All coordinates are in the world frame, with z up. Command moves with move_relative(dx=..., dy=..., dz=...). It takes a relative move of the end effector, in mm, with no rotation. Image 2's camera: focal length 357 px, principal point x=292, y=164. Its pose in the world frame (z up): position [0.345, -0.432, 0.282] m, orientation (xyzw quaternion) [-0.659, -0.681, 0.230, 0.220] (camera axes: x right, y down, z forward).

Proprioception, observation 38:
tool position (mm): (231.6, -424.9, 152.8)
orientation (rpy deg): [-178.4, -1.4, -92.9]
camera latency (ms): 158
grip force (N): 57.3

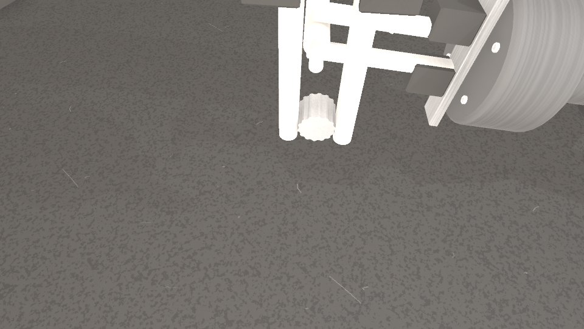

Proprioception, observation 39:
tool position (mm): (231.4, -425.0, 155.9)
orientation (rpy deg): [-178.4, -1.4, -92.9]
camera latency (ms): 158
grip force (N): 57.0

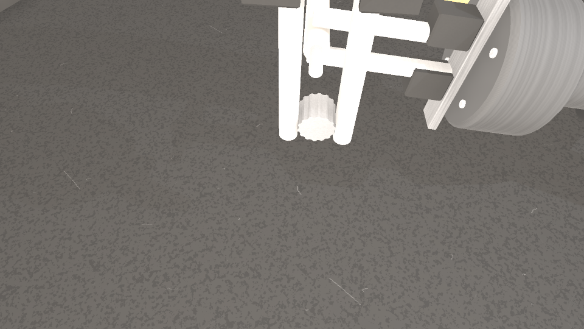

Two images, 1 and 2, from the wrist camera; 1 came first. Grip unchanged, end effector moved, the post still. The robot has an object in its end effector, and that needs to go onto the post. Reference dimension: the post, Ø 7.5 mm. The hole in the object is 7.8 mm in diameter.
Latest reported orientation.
[-178.4, -1.4, -92.9]

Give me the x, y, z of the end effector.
(231.4, -425.0, 155.9)

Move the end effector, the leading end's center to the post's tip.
move_relative(dx=-28.2, dy=-0.3, dz=-2.8)

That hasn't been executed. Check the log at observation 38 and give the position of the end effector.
(231.6, -424.9, 152.8)

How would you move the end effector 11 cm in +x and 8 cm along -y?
move_relative(dx=110.0, dy=-80.0, dz=0.0)
